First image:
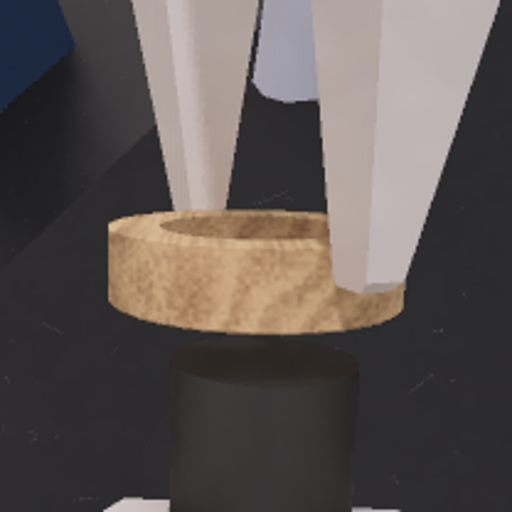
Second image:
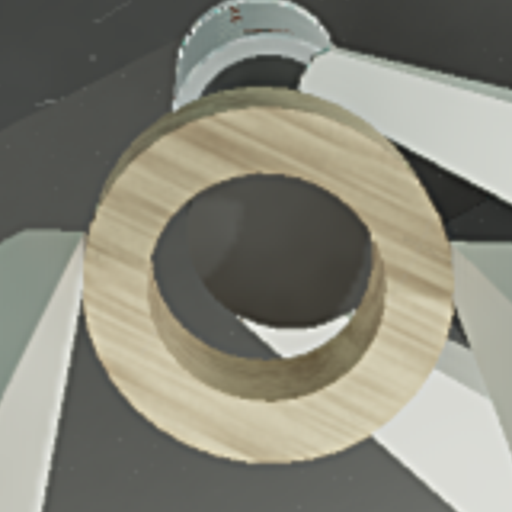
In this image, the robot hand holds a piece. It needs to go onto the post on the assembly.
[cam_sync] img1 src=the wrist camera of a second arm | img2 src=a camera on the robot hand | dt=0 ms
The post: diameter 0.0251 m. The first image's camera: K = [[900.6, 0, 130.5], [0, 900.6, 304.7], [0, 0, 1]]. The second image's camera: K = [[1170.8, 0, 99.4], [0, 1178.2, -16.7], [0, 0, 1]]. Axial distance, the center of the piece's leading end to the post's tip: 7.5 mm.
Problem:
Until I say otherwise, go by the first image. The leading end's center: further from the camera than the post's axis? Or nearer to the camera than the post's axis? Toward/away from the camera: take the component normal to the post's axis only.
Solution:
Further
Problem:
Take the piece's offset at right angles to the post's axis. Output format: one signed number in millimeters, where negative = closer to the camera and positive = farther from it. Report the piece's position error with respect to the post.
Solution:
3.3
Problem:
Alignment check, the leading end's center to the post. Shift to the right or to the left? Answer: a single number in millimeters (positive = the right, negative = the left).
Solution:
1.9
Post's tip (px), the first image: [264, 359]
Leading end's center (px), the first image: [252, 299]
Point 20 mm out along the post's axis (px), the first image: [270, 211]
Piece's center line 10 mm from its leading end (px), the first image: [254, 226]
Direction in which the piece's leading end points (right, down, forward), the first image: [0.00, 0.98, 0.22]
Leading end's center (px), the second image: [261, 254]
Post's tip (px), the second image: [289, 232]
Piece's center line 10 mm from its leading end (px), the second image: [265, 288]
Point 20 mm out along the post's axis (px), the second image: [303, 297]
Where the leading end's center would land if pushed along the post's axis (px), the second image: [257, 232]
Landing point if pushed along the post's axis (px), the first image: [250, 352]
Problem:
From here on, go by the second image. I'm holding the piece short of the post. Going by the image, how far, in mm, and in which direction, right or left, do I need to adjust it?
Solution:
3.8 mm, right
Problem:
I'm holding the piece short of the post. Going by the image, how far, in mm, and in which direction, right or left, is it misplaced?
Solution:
3.8 mm, left
